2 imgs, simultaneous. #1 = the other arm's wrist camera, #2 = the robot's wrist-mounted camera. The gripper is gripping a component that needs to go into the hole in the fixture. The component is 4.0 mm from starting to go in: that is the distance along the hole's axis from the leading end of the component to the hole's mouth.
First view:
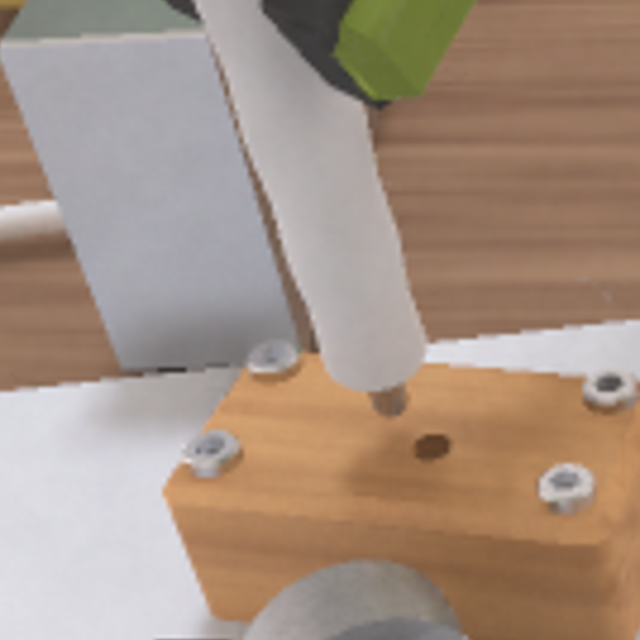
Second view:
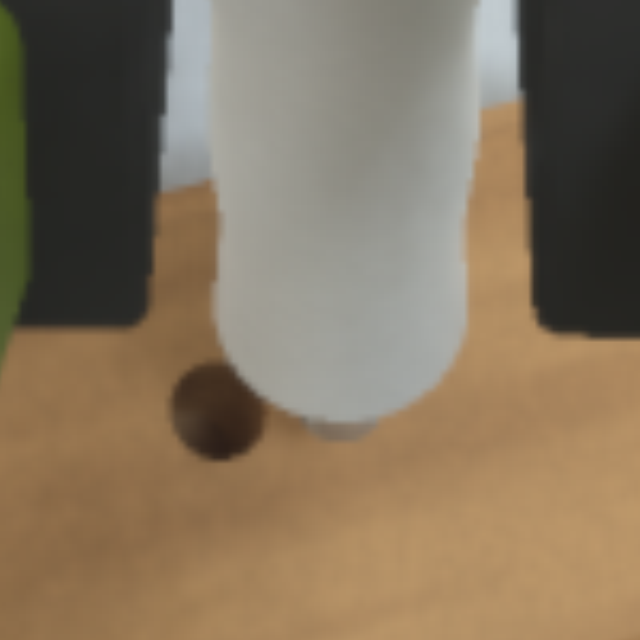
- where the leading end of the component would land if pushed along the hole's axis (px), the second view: (322, 425)
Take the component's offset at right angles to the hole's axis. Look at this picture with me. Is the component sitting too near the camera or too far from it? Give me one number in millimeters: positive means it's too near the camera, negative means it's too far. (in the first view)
-3.9 mm
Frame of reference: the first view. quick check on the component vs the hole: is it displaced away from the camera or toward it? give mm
away from the camera, 3.9 mm
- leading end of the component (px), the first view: (391, 403)
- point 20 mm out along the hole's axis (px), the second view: (300, 291)
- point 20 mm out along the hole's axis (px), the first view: (393, 291)
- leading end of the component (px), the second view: (340, 404)
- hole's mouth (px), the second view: (218, 410)
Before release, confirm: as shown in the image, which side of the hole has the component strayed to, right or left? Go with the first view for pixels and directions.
Left
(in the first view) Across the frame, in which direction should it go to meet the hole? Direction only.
right
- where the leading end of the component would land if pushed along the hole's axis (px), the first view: (399, 432)
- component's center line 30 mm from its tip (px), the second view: (343, 50)
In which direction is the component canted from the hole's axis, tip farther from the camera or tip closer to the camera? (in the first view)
farther
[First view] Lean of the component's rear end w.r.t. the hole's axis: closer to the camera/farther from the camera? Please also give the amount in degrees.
closer, 16°
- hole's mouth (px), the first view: (431, 447)
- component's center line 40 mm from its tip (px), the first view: (306, 130)
